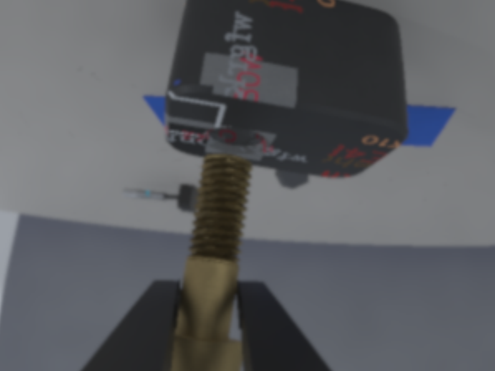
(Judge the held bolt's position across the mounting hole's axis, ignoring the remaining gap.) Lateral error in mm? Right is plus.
-1 mm
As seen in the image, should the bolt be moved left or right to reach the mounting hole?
Right
